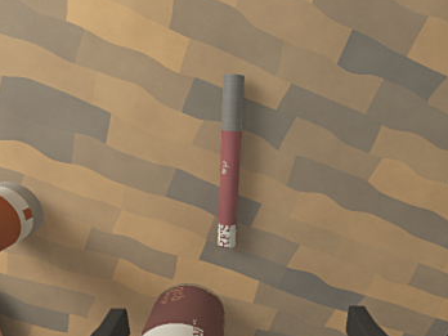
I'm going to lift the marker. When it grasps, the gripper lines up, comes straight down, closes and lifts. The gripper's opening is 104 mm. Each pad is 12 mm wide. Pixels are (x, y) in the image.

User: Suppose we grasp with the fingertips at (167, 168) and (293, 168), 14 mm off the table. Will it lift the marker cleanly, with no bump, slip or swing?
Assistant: No
